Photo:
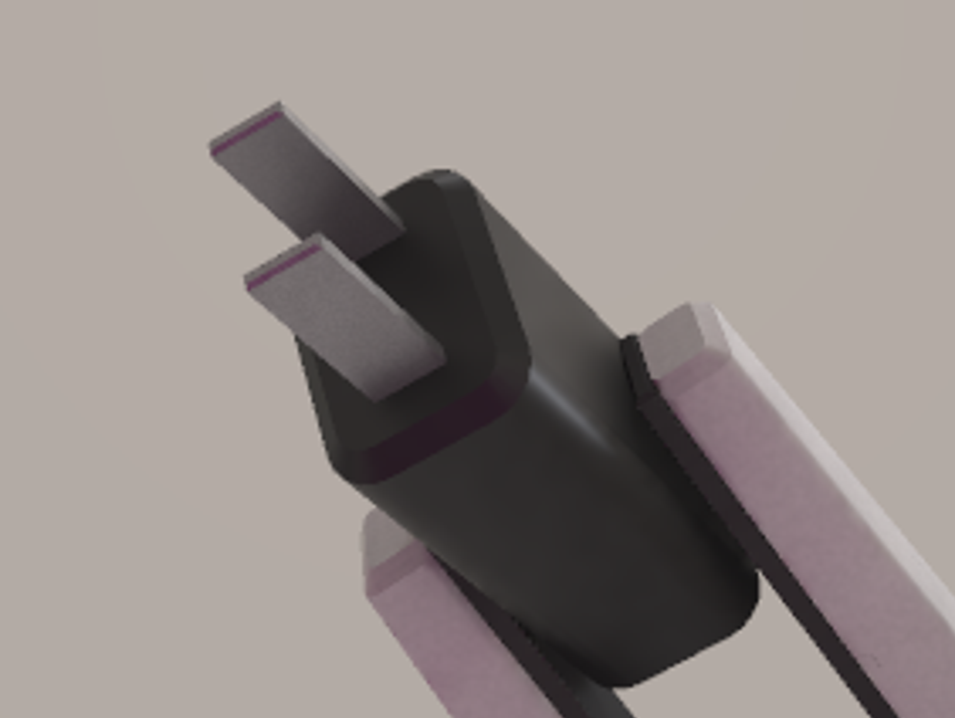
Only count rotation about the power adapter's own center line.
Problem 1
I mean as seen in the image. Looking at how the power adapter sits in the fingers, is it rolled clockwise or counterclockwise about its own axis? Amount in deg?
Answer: clockwise, 5.7°
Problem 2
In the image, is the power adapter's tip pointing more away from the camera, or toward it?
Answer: toward
